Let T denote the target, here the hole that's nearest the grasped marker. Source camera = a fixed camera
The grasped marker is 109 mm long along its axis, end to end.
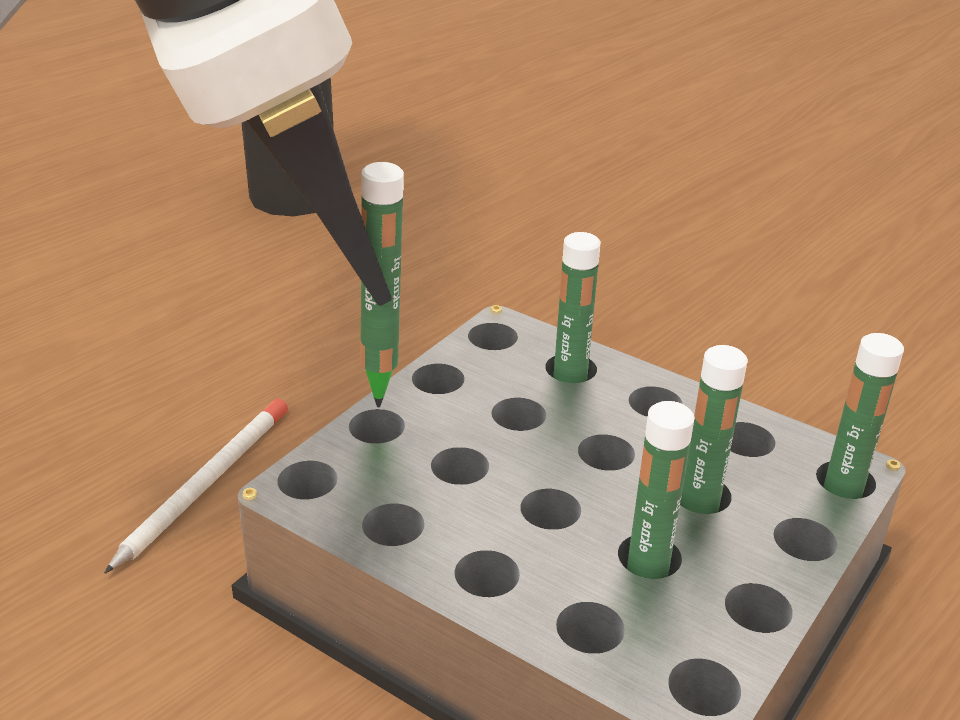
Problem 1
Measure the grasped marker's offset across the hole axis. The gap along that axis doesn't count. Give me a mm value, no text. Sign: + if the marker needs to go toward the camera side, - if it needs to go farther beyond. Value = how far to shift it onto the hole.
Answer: 7.8
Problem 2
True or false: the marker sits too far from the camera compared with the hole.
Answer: True
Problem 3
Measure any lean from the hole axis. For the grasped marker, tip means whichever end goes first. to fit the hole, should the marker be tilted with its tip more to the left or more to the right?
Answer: right
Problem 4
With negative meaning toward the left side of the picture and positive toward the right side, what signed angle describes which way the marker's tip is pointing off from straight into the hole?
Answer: -2°
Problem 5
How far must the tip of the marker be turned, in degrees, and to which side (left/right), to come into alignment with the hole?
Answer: 2 degrees, right
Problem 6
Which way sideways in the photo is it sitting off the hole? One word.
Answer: right
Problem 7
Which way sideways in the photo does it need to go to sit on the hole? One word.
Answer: left
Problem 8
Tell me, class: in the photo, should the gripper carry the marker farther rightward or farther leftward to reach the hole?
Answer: It should carry it farther leftward.
